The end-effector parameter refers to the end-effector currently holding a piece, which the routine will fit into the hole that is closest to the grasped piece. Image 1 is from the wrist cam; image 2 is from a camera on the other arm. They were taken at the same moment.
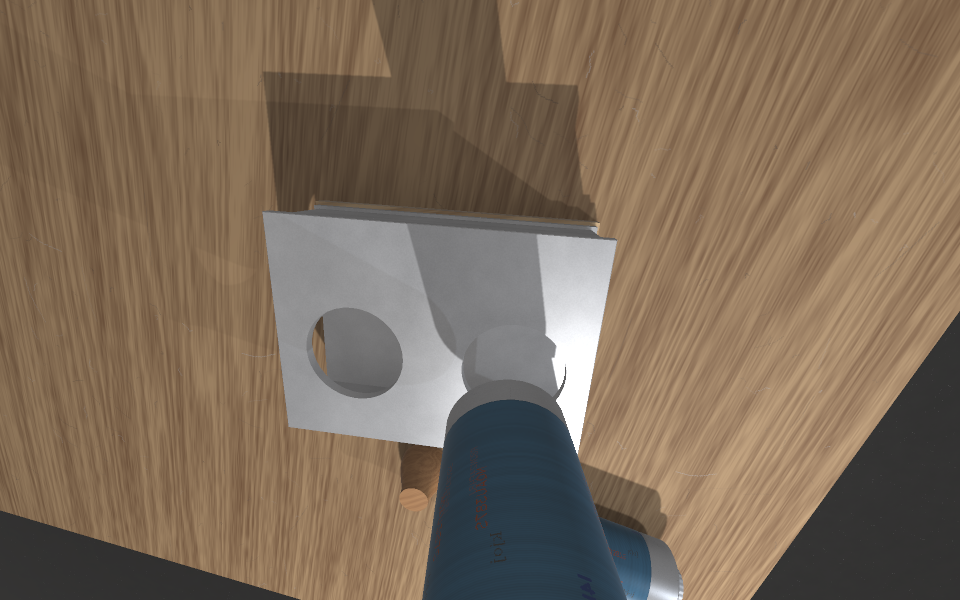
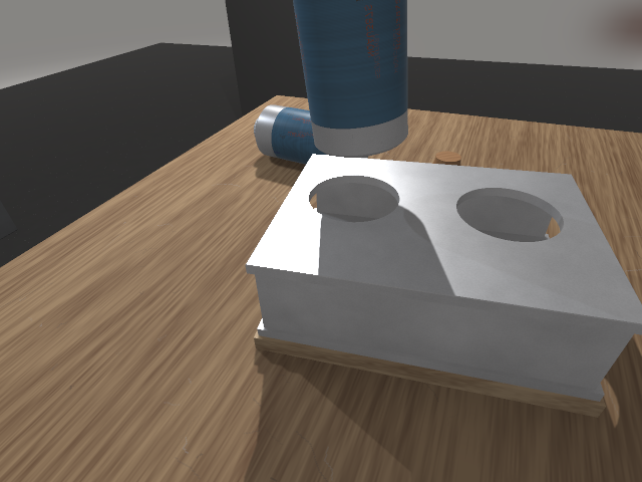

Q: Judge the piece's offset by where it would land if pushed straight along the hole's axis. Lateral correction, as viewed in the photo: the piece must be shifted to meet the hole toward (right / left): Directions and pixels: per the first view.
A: Right
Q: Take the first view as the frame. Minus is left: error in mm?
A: -1.9 mm
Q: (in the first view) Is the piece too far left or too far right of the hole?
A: left
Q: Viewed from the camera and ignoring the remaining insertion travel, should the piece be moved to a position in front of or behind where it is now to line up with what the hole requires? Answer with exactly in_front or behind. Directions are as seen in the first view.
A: in_front
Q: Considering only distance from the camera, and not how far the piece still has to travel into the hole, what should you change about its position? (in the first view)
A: Move it closer to the camera
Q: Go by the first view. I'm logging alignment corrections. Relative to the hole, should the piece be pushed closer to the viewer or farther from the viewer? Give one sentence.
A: It should be pushed closer to the viewer.
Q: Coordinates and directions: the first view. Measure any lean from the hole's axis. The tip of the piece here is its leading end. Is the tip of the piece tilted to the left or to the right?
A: The tip is tilted to the left.
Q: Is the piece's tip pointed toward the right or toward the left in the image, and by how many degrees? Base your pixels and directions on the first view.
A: Toward the left, 7°
